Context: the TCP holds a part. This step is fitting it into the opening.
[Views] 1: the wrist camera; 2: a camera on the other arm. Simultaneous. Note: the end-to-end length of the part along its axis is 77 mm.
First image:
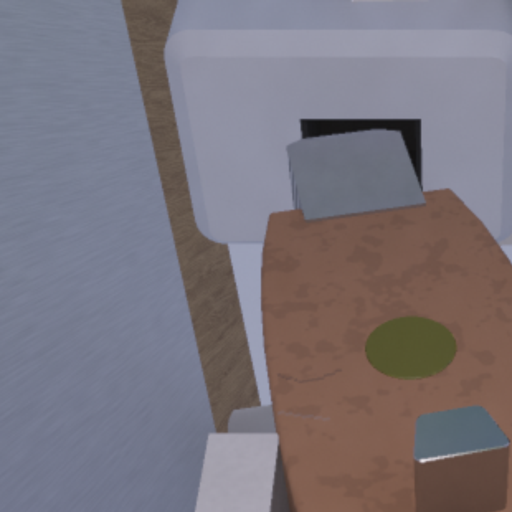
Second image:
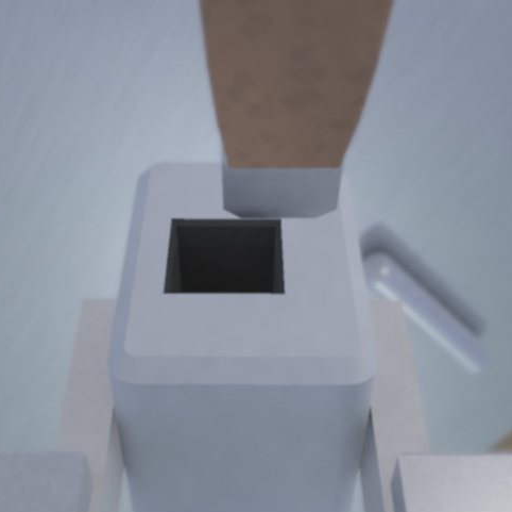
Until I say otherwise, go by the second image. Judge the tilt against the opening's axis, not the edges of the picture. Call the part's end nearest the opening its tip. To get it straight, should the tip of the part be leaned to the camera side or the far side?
Lean it 13° to the camera side.
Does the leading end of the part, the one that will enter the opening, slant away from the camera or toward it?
away
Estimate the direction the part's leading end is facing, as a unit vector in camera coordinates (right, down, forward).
[0.00, 0.54, 0.84]
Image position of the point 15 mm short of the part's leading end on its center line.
x=282, y=91
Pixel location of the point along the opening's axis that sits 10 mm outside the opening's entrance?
x=224, y=187
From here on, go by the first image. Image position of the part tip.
x=341, y=166
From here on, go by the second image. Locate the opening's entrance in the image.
x=225, y=254
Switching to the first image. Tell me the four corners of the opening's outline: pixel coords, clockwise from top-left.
x=306, y=123, x=415, y=123, x=417, y=213, x=315, y=213
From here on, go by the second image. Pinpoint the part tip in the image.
x=277, y=189
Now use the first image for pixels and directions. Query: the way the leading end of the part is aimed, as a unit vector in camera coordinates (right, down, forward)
[-0.24, -0.73, 0.64]
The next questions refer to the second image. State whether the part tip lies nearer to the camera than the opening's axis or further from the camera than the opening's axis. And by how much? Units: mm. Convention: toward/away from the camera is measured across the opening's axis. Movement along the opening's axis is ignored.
1.9 mm further
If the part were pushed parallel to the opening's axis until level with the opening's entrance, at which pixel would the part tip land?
x=275, y=245
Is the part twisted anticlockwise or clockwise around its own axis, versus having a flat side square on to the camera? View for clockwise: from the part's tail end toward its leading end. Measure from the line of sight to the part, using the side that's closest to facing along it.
anticlockwise
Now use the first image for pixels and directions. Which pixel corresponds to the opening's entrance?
x=363, y=170
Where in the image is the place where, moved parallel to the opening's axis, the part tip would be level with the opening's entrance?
x=345, y=125
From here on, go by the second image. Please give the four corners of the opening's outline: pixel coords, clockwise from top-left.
x=176, y=221, x=276, y=222, x=279, y=290, x=169, y=289
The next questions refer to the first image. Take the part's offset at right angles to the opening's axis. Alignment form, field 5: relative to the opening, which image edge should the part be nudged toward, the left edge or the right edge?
Right edge
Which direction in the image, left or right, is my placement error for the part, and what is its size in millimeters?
Left, 2.6 mm
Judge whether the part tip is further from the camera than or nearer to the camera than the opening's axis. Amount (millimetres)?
6.0 mm nearer
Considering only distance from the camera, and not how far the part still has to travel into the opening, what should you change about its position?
Move it farther from the camera
